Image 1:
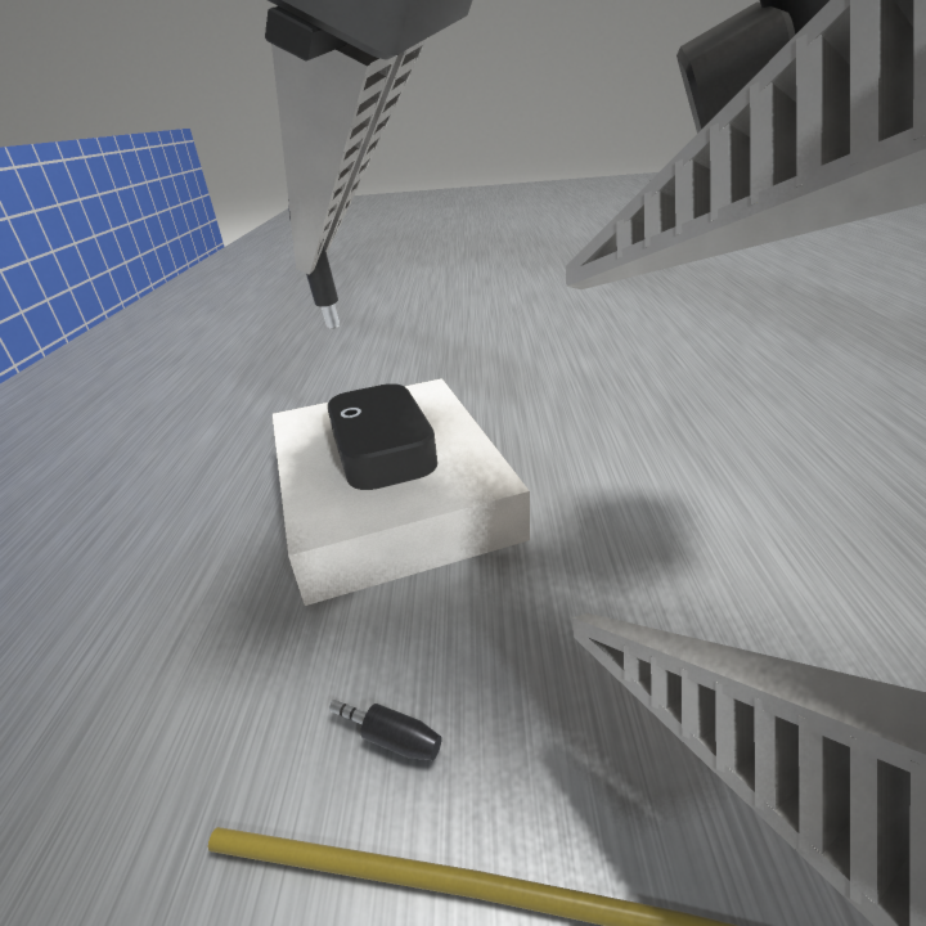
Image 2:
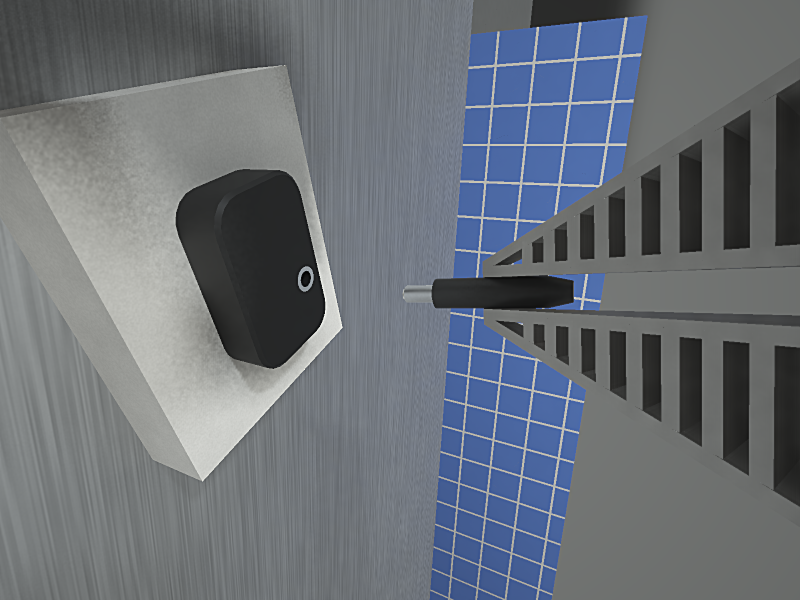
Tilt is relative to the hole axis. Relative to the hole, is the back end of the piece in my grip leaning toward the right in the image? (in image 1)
No
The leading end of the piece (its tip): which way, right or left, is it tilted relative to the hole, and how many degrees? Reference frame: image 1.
Right, 4°
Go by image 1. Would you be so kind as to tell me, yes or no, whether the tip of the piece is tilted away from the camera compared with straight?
Yes
